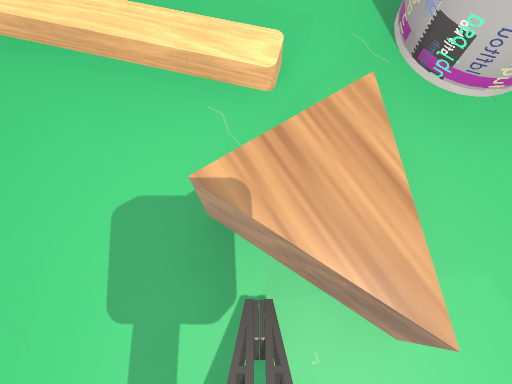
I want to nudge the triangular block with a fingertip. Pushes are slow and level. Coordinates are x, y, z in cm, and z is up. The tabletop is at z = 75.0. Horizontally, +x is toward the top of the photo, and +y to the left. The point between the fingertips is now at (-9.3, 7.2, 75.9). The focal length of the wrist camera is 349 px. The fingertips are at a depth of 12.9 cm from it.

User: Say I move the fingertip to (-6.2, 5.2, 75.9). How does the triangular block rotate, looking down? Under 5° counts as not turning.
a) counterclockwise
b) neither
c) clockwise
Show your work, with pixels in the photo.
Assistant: The push goes from (259, 309) to (307, 227).
In the photo, it goes mostly up.
The center of mass is at (322, 207). Projected to the push's height, it's at (317, 217).
The push's line passes through the center of mass.
Pushing up, through the center of mass, slides it with almost no turn.
Answer: b
